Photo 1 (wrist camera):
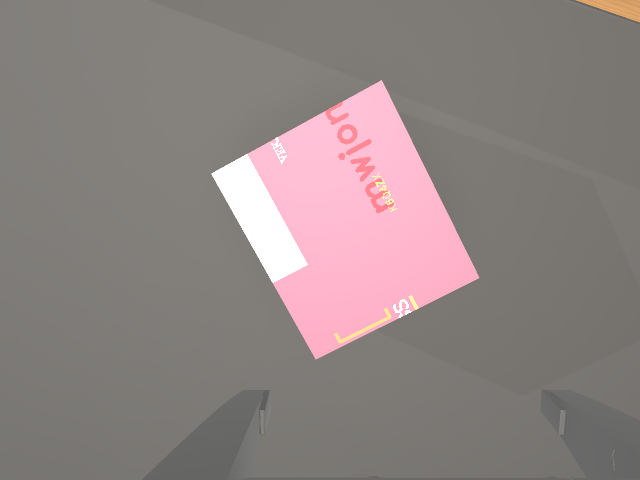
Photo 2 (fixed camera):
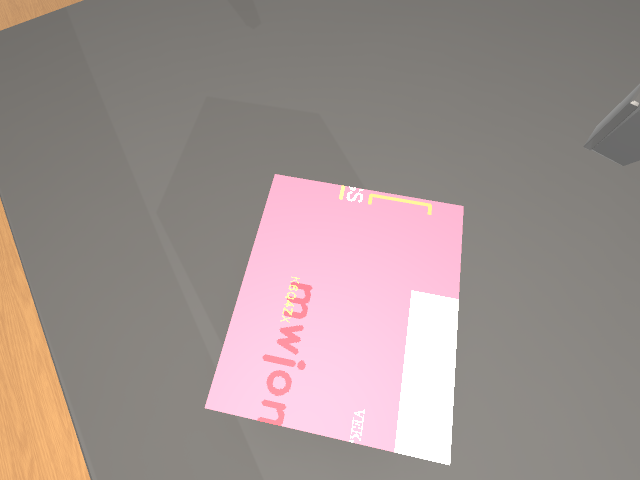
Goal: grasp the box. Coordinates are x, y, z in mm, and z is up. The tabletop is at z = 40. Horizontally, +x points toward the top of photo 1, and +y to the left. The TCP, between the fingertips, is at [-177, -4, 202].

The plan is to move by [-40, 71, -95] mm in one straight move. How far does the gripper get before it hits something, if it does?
All the way

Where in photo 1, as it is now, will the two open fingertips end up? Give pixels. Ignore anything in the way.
[161, 383] and [329, 383]

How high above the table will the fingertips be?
67 mm

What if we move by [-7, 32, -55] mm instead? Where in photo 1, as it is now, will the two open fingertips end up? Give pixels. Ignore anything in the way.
[213, 355] and [416, 354]

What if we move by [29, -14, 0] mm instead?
[311, 317] and [590, 316]
